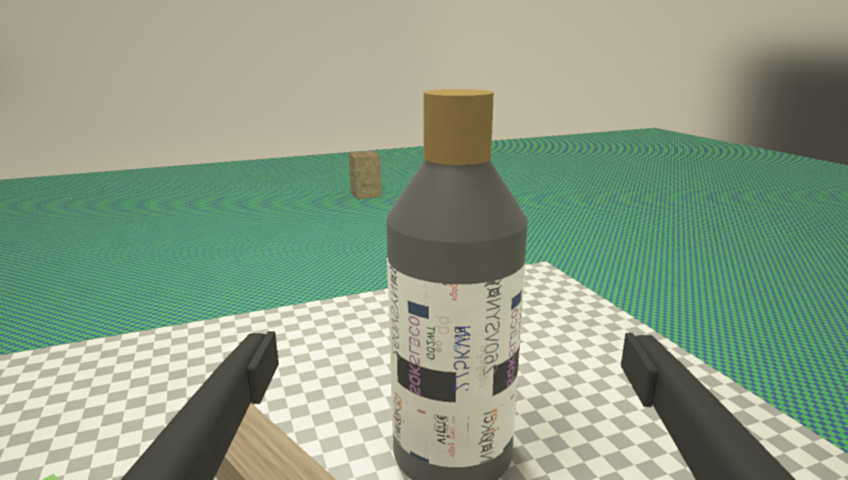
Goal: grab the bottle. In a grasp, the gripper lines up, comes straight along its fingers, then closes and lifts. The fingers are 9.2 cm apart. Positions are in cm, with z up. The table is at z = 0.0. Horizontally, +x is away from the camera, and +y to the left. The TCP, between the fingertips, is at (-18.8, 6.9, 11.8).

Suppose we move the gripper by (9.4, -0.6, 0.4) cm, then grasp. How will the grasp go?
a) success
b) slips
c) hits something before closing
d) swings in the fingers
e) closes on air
a
